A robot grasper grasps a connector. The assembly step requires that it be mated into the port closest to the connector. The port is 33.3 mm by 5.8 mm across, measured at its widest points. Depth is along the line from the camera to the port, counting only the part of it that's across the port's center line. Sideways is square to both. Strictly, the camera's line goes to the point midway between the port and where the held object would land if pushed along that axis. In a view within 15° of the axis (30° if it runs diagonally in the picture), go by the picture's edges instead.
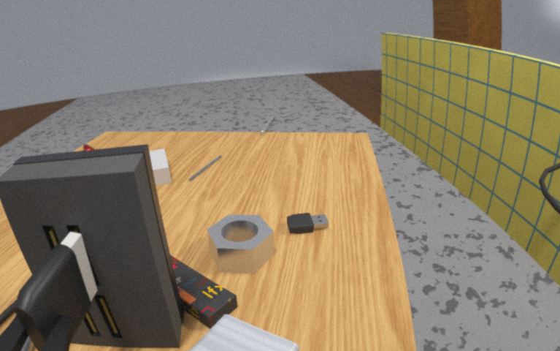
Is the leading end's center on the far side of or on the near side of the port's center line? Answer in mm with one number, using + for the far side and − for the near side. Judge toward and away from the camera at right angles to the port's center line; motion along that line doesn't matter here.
2
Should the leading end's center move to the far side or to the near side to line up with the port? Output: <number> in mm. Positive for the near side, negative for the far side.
2
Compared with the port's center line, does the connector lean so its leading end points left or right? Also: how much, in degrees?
right, 7 degrees
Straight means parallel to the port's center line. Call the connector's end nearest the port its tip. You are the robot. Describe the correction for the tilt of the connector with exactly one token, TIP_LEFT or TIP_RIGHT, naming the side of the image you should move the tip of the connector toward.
TIP_LEFT
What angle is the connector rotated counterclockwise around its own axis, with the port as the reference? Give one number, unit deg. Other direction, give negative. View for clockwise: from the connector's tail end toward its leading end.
-6
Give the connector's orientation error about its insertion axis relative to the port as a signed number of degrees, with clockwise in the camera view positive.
6°
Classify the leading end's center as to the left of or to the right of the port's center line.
right
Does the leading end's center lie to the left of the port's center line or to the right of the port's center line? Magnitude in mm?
right, 1 mm
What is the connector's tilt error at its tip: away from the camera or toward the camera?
The tip is off by 7° toward the camera.
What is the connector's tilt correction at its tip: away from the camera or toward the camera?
The tip needs 7° away from the camera.
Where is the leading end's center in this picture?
(84, 262)
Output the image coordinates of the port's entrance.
(83, 257)
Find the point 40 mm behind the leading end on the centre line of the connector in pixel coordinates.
(37, 332)
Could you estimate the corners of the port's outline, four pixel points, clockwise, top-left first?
(65, 225), (78, 224), (100, 285), (88, 285)
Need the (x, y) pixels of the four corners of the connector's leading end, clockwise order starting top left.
(70, 231), (81, 233), (97, 290), (87, 287)
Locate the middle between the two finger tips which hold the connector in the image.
(48, 315)
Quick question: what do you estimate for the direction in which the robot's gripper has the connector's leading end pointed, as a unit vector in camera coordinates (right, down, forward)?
[0.16, -0.37, 0.92]
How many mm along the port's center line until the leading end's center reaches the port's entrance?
1 mm
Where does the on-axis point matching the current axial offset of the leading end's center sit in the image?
(82, 259)
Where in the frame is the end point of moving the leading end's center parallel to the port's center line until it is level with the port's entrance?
(85, 261)
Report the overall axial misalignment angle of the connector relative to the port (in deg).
10 degrees
